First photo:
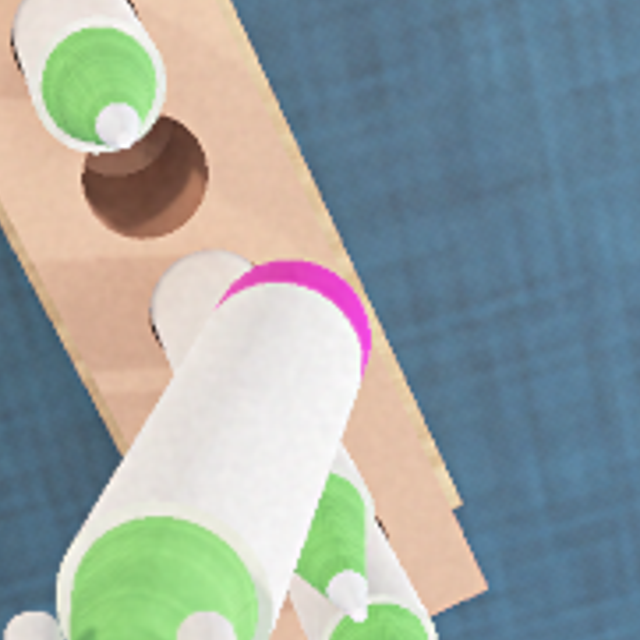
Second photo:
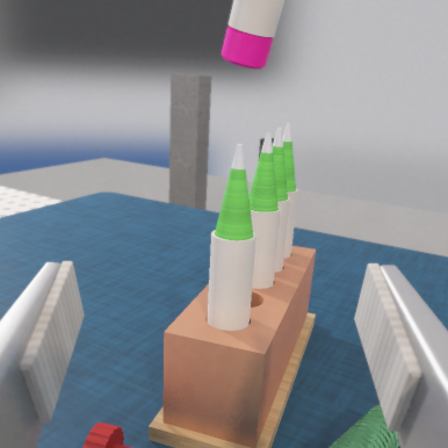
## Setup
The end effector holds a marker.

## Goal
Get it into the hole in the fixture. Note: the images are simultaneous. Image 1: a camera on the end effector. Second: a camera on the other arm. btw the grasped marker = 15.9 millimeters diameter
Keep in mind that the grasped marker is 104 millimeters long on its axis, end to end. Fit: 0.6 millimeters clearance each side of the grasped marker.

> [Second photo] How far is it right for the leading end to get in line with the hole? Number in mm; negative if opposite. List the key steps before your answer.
Leading end at (242, 62), hole at (243, 298)
Gap along the axis ≈ 90.0 mm
Pushed straight in, it lands at (227, 297)
Its miss has a component of 15.7 px left
Scale that way ≈ 2.41 px/mm
Offset = 15.7 / 2.41 = 6.5 mm
=> +6.5

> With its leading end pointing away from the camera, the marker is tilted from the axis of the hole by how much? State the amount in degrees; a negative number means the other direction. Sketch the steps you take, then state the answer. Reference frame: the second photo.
If it were straight, the marker would be seen about 91° from end-on
It's seen about 79° from end-on
Its back end leans 91 - 79 = 12° toward the camera, so its leading end points away from the camera
=> +12

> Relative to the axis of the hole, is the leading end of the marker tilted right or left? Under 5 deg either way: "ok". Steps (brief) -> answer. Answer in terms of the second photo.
Leading end at (242, 62)
10 mm back along its center line: (250, 31)
If it were straight, that would be at (244, 30)
The difference has a component of 6.1 px right
At about 2.97 px/mm, that's 6.1 / 2.97 = 2.1 mm
Its back end leans asin(2.1 / 10) = 12° that way, so its leading end points left
=> left
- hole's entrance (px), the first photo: (145, 176)
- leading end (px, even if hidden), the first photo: (292, 335)
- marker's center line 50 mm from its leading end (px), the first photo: (213, 500)
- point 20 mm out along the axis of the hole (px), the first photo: (161, 212)
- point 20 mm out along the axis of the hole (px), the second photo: (246, 253)
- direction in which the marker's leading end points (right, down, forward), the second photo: [-0.21, 0.79, 0.57]
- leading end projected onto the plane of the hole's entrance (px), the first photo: (182, 145)

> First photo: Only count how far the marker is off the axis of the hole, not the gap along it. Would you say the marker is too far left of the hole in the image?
No

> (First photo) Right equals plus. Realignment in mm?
-5.0 mm
